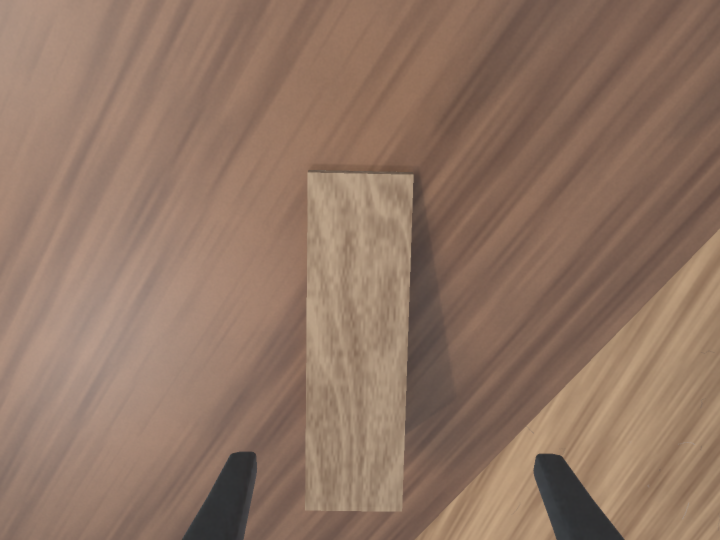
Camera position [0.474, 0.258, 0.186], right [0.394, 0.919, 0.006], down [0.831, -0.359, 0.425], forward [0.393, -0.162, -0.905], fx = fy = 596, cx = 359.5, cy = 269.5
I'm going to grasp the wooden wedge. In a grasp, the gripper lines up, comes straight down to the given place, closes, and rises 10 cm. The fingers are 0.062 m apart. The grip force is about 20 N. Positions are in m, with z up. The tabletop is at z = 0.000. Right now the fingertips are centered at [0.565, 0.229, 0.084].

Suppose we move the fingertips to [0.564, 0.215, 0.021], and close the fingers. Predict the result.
The fingers miss it, and close on air.

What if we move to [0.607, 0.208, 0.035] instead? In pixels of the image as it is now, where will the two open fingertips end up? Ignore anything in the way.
[282, 464] and [470, 465]
